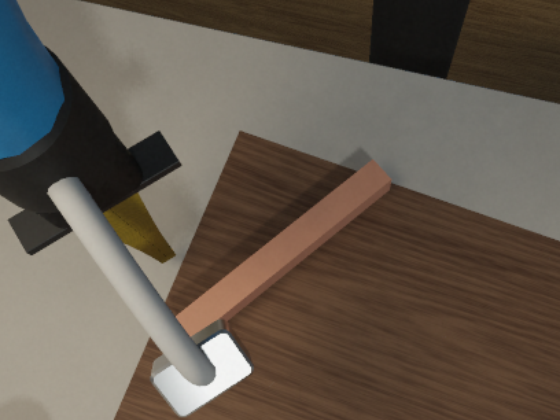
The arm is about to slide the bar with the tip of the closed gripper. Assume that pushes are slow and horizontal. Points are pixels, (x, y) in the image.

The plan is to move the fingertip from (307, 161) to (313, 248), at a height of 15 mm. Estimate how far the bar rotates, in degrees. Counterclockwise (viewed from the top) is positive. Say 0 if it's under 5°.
-15
